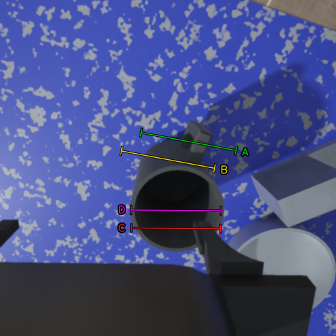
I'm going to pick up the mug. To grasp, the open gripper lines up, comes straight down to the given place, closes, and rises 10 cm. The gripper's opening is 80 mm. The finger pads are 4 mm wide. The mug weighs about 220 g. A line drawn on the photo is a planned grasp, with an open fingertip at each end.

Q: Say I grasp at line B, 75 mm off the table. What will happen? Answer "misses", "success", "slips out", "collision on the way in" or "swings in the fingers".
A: success
